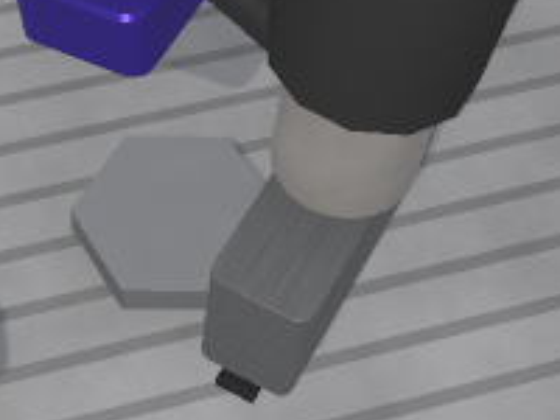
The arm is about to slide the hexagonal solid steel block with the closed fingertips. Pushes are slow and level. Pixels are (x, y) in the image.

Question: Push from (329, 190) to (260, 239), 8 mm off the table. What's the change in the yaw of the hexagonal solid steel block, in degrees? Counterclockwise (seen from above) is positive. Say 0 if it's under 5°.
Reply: -19
